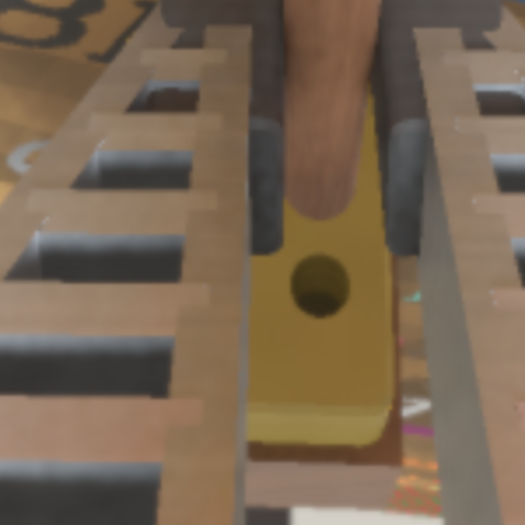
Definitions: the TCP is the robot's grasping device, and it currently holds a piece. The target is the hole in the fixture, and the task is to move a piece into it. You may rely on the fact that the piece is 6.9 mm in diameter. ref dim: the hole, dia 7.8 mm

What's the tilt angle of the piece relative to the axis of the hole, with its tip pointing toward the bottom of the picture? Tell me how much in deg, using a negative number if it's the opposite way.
0
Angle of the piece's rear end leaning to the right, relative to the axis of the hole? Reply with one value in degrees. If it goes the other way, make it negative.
0
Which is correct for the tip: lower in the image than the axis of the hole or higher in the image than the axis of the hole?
Lower
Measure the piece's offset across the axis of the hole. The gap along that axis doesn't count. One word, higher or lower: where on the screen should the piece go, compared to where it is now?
higher
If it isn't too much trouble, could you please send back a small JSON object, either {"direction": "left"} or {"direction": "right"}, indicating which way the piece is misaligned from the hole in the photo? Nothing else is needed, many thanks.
{"direction": "left"}
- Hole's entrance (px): x=320, y=285
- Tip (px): x=319, y=182
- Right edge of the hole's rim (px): x=350, y=285
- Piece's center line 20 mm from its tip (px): x=324, y=99
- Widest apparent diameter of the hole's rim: 65 px
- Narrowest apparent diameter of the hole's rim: 60 px
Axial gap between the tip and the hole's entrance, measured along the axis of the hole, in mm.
Hard to tell from nearly end-on: probably 44 to 64 mm. A side view would settle it.
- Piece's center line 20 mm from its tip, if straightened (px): x=324, y=99
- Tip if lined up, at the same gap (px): x=335, y=116
